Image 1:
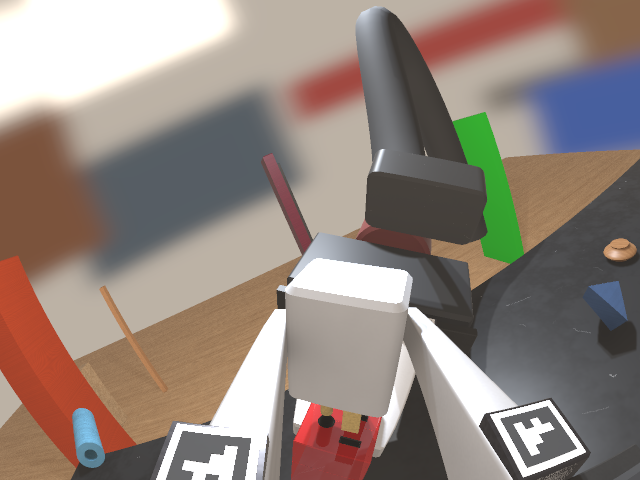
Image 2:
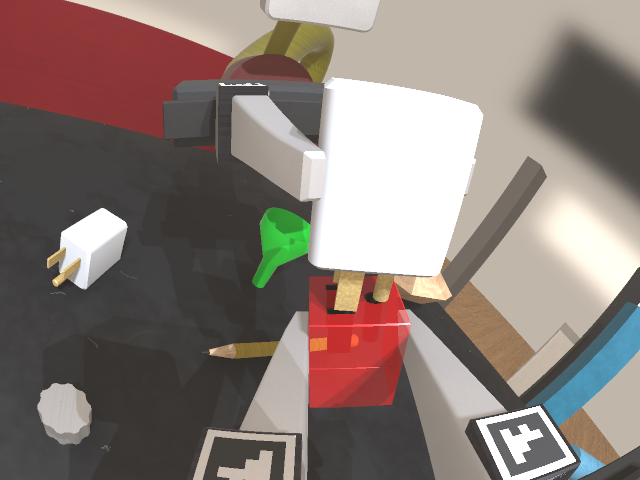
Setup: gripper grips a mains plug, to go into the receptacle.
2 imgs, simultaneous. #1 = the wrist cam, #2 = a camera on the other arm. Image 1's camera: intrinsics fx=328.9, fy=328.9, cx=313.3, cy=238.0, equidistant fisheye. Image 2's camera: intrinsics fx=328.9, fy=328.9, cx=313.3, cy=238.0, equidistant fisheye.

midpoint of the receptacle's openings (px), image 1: x=341, y=425
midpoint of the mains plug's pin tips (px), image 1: x=341, y=415
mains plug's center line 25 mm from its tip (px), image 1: x=345, y=368
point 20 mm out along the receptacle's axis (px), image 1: x=348, y=394
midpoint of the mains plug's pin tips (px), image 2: x=361, y=296
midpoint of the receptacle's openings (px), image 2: x=355, y=298
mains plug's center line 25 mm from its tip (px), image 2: x=376, y=221
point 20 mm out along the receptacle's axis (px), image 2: x=360, y=239
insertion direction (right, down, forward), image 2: [0.00, 0.91, 0.42]
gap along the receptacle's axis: 2.3 mm
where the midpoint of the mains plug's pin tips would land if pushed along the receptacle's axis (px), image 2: x=360, y=303
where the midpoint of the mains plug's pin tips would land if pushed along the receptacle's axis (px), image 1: x=340, y=419

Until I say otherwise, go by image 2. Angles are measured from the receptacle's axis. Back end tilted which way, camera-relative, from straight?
Toward the camera.

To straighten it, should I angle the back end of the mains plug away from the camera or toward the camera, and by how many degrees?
Away from the camera, 4 degrees

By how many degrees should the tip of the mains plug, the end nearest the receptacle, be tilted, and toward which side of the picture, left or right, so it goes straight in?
6° to the right

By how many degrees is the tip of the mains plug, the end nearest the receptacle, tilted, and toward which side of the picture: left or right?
6° to the left

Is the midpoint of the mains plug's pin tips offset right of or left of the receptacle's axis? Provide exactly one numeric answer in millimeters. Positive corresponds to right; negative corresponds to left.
1.5

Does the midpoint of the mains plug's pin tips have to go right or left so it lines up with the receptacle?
left

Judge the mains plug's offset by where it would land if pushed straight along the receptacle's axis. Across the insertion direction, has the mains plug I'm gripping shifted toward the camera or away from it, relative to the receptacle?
It has shifted toward the camera.

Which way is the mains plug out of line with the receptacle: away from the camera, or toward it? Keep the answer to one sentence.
It is out of line toward the camera.
